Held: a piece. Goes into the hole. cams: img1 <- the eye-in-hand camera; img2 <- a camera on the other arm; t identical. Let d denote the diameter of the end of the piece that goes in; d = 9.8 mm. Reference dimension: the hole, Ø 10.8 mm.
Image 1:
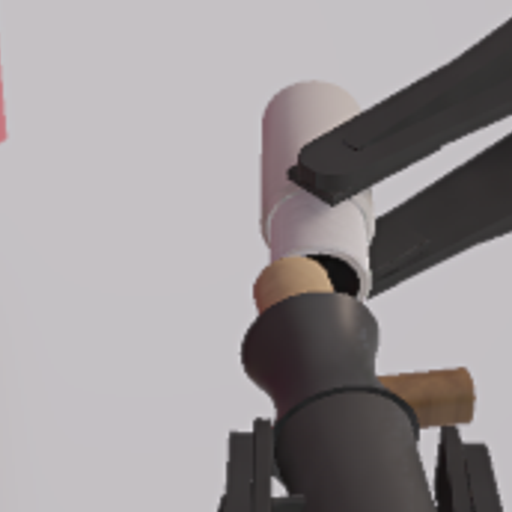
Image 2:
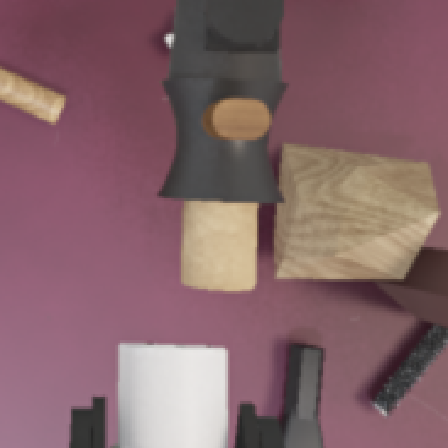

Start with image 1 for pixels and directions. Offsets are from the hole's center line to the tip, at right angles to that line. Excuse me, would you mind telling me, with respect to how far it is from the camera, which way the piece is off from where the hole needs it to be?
Too near the camera
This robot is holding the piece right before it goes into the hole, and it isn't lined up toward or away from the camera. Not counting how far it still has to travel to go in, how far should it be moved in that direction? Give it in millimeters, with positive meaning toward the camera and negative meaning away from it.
-6.7 mm
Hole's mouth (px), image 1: x=319, y=285
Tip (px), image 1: x=289, y=285
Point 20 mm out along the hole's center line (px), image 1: x=324, y=390
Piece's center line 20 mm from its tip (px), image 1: x=327, y=396
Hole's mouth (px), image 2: x=172, y=345
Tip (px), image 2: x=217, y=285
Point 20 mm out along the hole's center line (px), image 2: x=172, y=191
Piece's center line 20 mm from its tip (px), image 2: x=222, y=136
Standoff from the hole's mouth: 8.1 mm
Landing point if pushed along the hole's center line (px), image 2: x=218, y=347
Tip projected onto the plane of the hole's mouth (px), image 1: x=289, y=246
